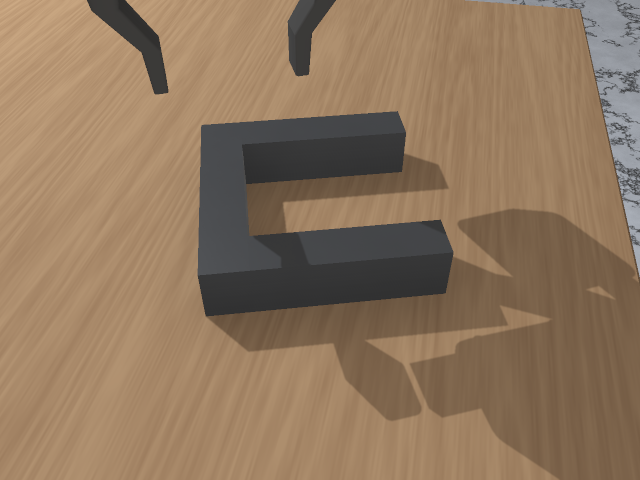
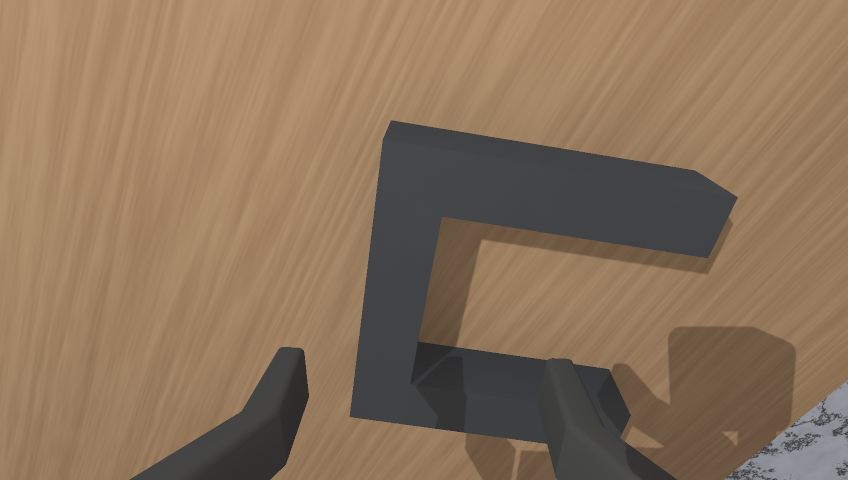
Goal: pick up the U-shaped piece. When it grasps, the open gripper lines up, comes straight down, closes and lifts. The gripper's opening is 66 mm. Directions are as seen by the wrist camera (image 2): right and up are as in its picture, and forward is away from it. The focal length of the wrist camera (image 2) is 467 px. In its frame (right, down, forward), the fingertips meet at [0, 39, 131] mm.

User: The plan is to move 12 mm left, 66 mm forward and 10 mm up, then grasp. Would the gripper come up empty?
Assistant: No

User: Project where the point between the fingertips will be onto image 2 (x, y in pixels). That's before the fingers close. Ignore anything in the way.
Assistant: [395, 309]

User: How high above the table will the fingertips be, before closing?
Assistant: 28 mm
